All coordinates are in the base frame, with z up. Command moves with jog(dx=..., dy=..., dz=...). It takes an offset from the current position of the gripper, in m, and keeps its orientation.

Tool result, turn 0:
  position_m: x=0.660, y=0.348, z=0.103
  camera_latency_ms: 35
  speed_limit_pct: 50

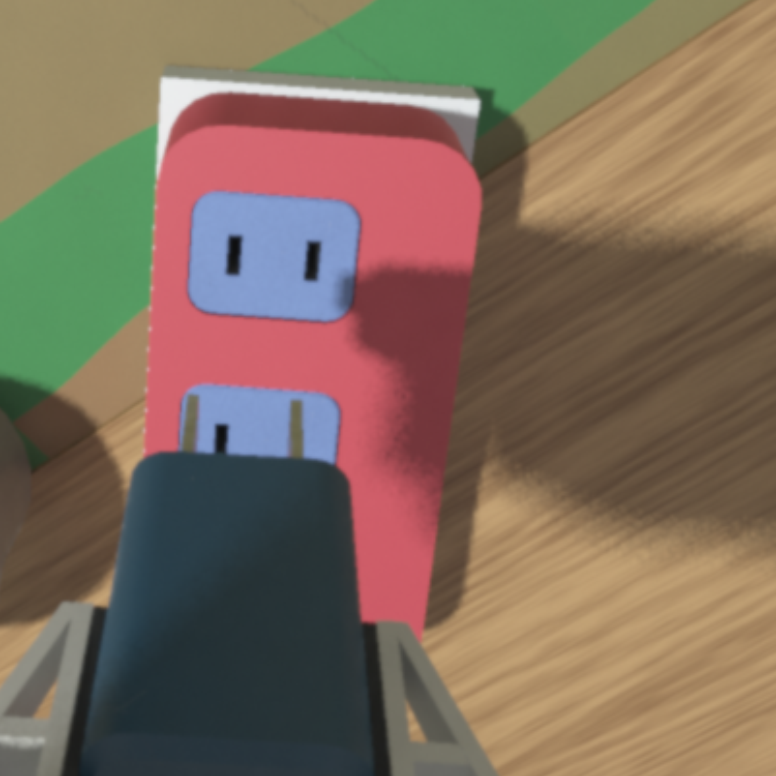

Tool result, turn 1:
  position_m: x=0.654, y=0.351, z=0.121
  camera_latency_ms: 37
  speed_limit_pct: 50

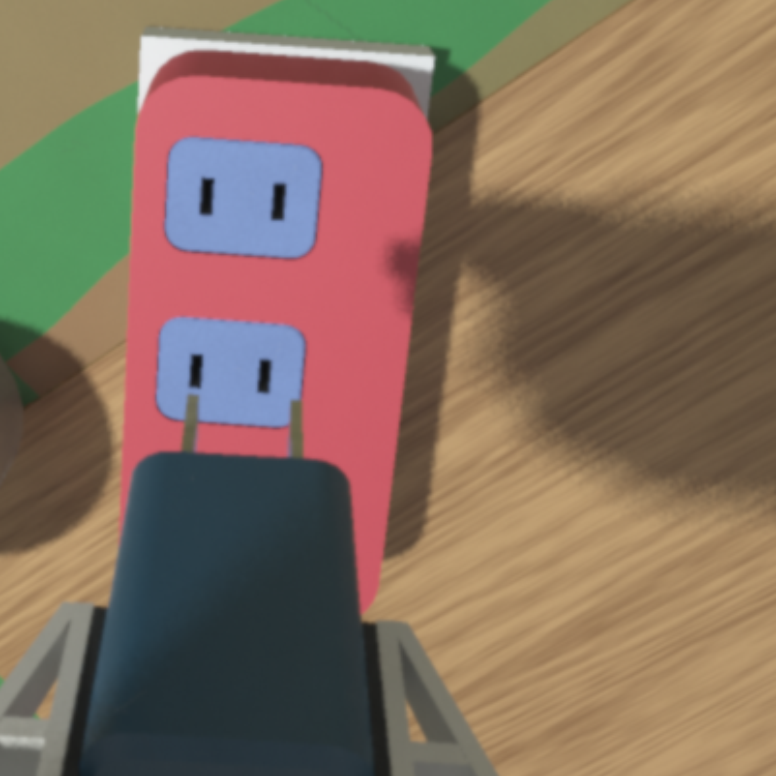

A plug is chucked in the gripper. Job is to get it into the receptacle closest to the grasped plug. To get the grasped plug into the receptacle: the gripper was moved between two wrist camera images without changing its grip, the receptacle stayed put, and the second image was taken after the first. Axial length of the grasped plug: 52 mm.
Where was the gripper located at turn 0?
x=0.660, y=0.348, z=0.103
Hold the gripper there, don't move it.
jog(dx=0.000, dy=0.000, dz=0.000)
